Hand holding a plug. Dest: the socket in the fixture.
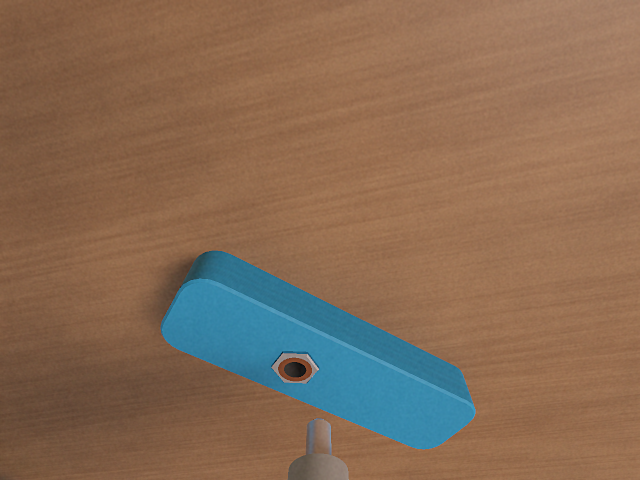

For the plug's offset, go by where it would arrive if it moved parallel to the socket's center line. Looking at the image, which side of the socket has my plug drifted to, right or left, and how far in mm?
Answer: Right, 6.7 mm
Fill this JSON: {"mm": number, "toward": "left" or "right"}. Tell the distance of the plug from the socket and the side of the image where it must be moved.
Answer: {"mm": 6.7, "toward": "left"}
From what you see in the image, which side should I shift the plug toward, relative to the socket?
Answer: The left
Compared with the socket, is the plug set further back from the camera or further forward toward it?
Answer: Further forward
